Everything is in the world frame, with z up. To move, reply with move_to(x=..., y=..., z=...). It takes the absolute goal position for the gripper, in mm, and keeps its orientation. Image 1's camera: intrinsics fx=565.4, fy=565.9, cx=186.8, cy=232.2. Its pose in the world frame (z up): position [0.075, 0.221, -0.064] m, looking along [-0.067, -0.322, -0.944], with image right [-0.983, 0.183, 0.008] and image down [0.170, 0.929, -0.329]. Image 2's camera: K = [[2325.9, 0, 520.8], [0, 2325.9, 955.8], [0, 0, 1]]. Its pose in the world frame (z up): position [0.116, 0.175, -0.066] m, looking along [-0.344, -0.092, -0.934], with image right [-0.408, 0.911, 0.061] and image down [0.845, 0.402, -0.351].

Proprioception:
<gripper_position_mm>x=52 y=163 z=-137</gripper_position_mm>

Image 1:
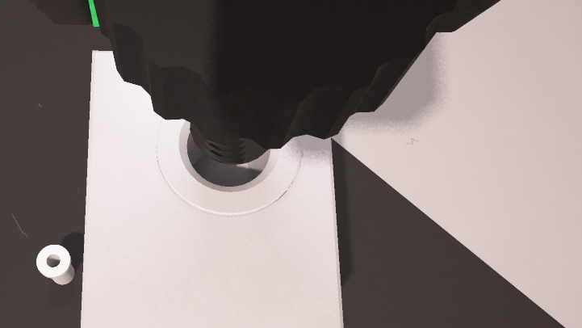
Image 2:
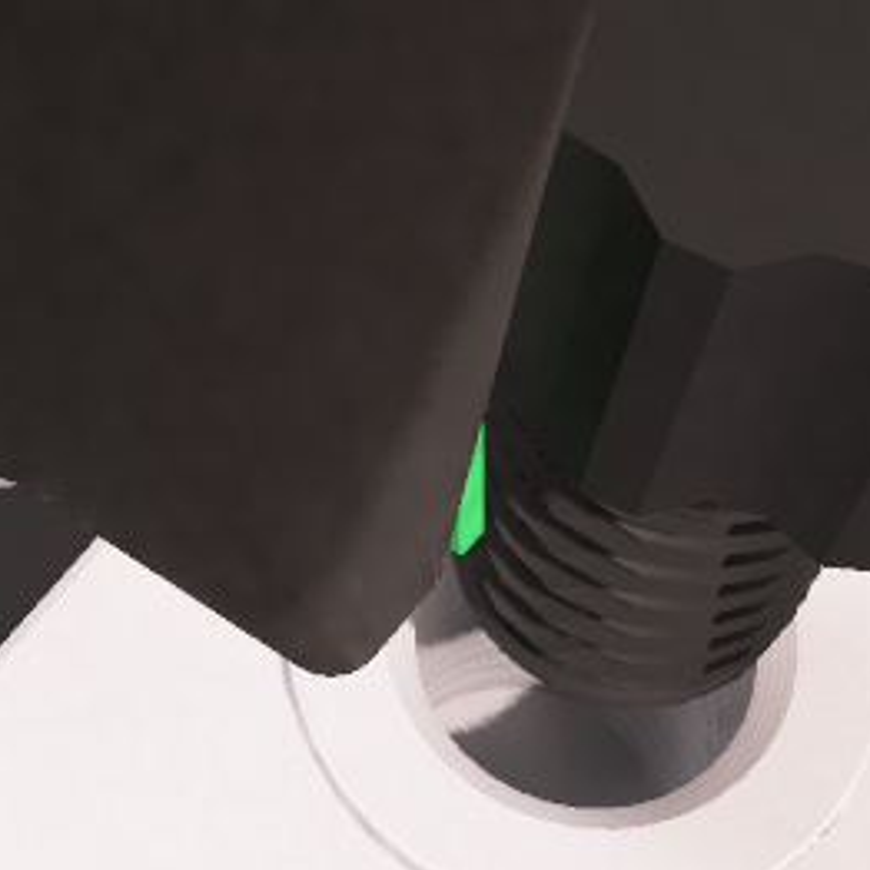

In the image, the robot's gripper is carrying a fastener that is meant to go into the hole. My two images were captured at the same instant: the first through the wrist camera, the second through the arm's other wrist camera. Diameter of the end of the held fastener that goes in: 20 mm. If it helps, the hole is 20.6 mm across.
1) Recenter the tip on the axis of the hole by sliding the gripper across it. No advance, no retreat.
move_to(x=52, y=163, z=-137)
